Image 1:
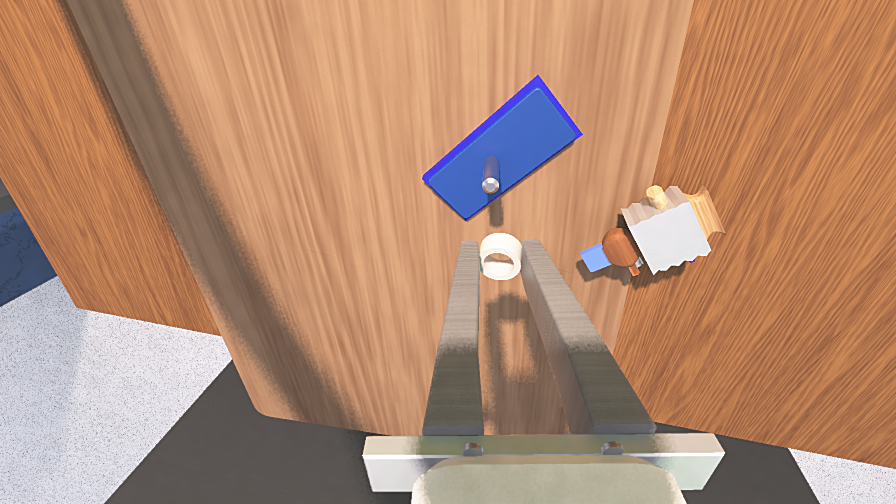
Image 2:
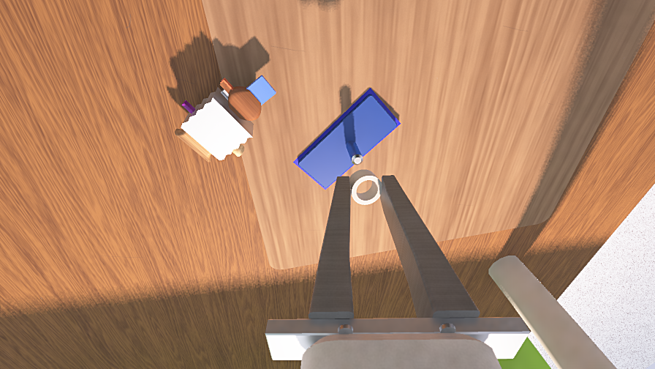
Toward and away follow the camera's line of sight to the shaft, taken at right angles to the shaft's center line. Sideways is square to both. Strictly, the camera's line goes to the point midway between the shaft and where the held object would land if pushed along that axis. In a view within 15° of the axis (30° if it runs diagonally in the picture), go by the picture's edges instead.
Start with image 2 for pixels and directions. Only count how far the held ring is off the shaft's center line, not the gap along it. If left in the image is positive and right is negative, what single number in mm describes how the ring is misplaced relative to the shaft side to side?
+3.5 mm

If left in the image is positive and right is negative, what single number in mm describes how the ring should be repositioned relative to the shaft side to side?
-3.5 mm

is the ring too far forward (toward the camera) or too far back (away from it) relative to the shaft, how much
too far forward, 8.7 mm

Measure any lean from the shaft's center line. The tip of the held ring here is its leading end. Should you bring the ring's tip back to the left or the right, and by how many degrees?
The right, 8°
